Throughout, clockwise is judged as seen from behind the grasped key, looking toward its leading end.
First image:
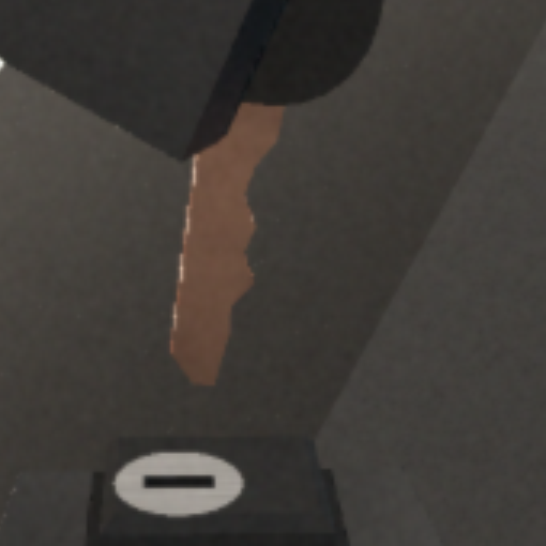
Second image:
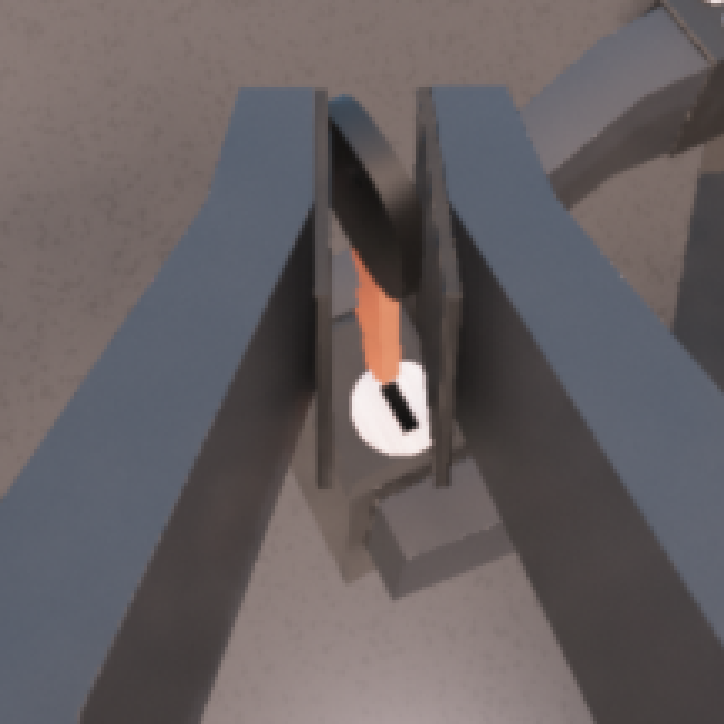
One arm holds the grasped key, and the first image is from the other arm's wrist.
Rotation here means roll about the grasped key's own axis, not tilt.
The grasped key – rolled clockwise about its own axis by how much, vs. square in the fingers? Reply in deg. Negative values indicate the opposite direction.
-26
